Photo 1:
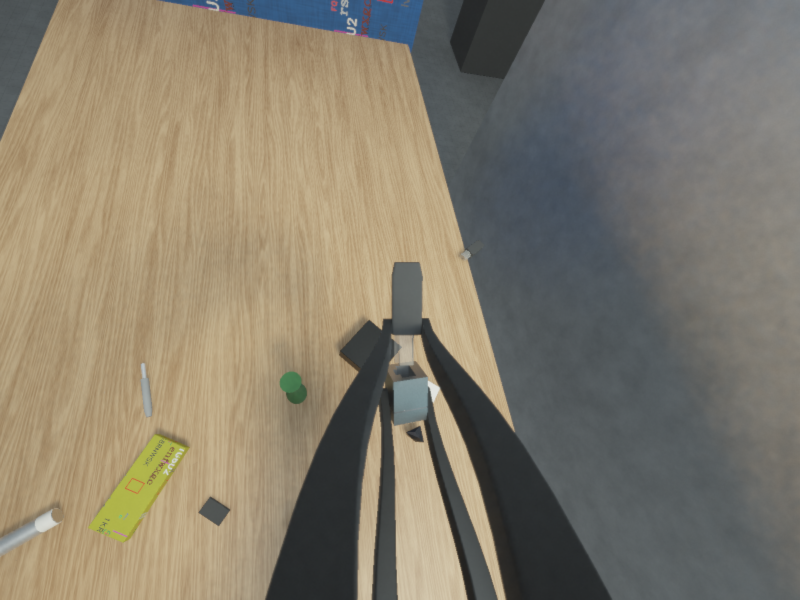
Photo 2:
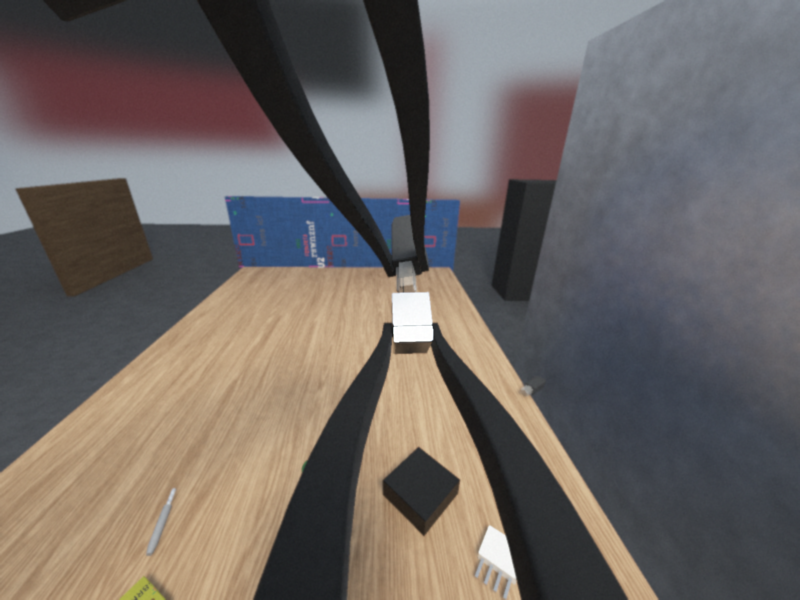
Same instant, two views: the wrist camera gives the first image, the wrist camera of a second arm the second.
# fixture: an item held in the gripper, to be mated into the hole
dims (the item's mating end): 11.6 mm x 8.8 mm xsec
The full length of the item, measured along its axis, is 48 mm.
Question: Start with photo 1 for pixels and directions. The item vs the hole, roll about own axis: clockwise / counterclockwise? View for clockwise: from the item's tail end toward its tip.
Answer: Clockwise
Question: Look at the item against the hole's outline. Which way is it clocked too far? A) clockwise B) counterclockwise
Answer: A
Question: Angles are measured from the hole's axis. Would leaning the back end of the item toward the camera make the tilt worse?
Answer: No
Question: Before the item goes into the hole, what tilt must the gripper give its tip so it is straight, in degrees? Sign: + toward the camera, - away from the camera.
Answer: -6.5°
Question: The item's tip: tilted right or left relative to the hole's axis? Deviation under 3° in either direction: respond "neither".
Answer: neither
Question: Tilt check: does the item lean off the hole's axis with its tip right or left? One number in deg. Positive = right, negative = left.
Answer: -0.3
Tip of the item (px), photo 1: [405, 361]
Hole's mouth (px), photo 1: [405, 370]
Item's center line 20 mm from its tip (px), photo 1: [406, 320]
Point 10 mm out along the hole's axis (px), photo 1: [405, 352]
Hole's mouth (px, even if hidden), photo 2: [408, 301]
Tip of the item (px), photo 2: [408, 292]
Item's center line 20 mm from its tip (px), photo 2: [407, 261]
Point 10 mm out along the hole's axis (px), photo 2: [407, 283]
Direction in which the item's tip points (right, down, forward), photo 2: [0.02, 0.84, -0.54]
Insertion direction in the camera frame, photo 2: [0.05, 0.89, -0.45]
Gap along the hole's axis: 5.2 mm
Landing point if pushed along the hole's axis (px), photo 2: [409, 301]
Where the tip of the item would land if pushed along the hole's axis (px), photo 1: [405, 370]
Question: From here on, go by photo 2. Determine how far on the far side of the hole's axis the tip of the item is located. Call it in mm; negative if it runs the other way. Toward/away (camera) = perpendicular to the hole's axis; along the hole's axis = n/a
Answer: -0.1
